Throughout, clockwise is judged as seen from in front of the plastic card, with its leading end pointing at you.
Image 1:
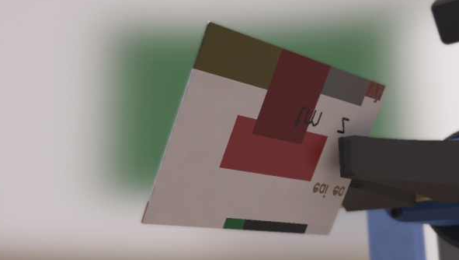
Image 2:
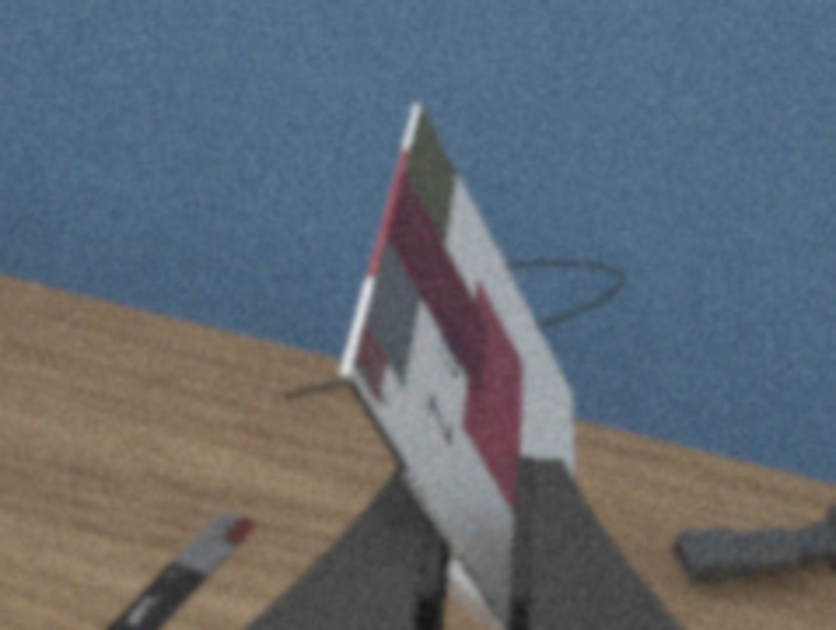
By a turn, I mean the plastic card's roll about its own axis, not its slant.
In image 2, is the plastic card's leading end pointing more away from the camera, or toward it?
away

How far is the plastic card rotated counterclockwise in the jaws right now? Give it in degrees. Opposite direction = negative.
-28

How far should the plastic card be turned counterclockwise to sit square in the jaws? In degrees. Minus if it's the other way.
28
